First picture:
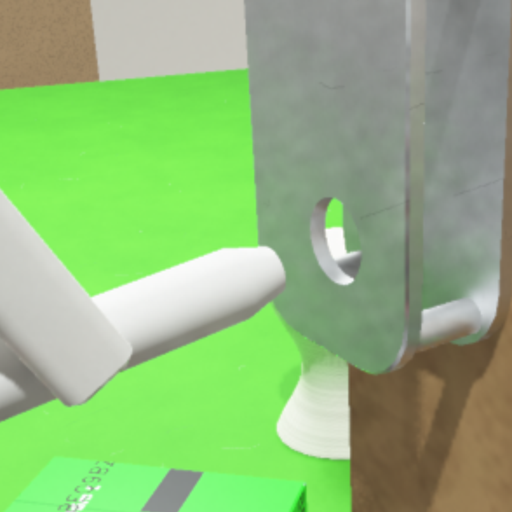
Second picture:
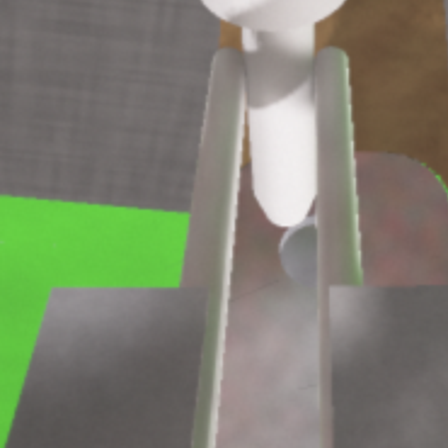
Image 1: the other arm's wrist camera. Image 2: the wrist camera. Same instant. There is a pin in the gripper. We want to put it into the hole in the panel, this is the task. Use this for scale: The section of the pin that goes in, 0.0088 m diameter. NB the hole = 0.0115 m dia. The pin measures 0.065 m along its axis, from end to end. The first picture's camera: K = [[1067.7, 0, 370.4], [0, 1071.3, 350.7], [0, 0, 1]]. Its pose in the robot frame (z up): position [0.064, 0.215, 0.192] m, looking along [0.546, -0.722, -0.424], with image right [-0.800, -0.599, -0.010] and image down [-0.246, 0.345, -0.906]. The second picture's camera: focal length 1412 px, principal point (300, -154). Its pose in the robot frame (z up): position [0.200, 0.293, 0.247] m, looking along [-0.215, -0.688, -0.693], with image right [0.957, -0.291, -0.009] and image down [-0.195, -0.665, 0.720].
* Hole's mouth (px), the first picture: (335, 241)
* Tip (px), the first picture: (272, 270)
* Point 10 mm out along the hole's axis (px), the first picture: (269, 257)
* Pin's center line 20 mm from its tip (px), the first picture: (122, 328)
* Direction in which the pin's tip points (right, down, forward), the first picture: [0.78, -0.36, 0.50]
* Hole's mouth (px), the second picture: (318, 251)
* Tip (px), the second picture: (286, 208)
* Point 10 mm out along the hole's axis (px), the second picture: (318, 216)
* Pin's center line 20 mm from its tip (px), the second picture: (281, 115)
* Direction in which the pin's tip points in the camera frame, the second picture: [0.02, 0.77, 0.64]
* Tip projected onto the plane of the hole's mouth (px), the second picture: (288, 252)
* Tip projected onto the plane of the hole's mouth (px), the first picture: (355, 248)
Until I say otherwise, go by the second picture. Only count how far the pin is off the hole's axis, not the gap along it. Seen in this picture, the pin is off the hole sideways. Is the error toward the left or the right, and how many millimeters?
Toward the left, 4.5 mm
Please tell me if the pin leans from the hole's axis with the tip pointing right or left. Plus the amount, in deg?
1° right
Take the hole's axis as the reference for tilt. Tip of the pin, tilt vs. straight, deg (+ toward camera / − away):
6°
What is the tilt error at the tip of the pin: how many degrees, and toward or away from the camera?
6° toward the camera
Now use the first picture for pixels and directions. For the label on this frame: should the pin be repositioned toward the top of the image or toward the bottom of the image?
Top
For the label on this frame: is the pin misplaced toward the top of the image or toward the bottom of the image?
Bottom
